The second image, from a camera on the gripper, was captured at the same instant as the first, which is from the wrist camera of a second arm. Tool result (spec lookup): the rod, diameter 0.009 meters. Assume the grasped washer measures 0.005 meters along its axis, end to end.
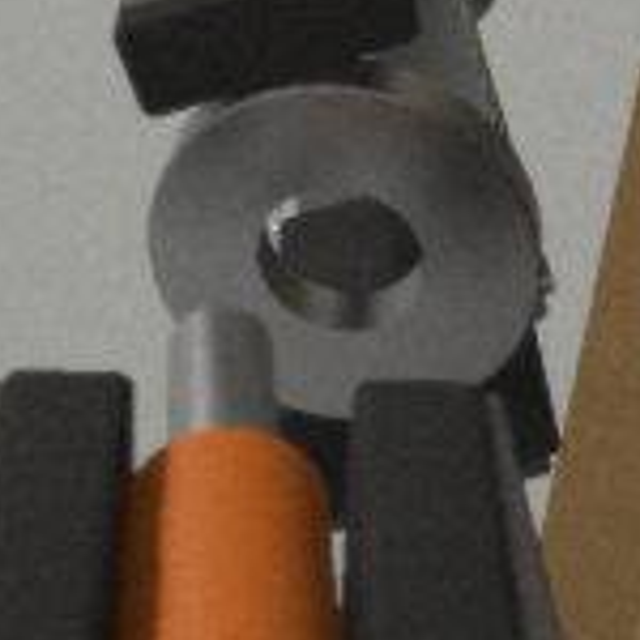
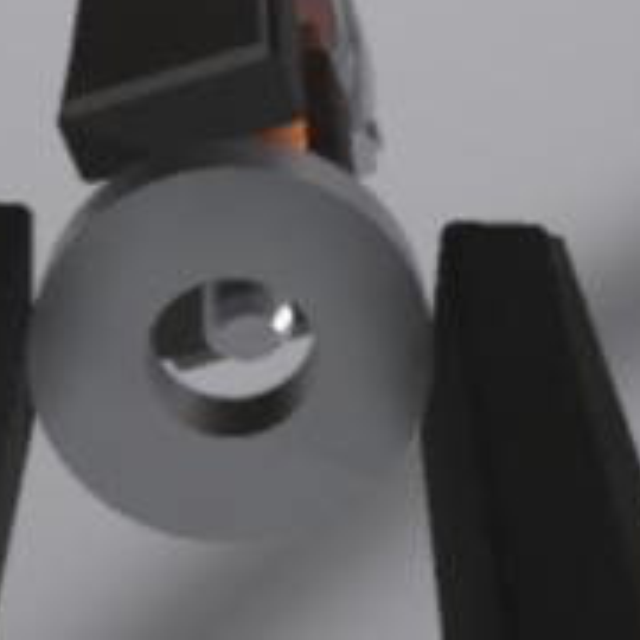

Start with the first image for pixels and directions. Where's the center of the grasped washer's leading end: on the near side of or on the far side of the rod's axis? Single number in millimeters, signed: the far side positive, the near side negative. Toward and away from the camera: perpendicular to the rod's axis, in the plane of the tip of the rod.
-0.5
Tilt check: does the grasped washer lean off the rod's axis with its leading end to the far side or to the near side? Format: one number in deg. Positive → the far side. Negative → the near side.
0
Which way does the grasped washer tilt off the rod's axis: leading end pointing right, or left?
left
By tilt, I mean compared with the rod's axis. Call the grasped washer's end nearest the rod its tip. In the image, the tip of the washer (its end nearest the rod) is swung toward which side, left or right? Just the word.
left
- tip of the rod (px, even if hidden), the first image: (219, 338)
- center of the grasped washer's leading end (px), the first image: (340, 261)
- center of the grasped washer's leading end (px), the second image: (232, 321)
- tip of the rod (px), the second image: (249, 338)
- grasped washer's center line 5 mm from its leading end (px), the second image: (231, 357)
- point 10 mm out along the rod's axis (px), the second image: (252, 428)
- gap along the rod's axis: 7.9 mm
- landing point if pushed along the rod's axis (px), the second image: (230, 253)
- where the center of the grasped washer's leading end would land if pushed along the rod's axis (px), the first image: (348, 320)
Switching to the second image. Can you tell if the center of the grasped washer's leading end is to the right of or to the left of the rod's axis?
left
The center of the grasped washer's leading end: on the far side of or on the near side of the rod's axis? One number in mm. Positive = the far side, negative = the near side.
-11.1
